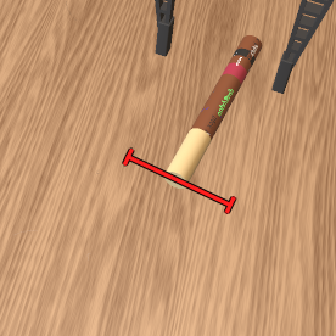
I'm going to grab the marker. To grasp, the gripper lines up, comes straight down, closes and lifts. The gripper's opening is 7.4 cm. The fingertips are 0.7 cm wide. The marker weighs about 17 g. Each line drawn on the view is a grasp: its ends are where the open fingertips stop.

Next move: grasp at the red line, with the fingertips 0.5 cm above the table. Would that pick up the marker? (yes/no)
yes
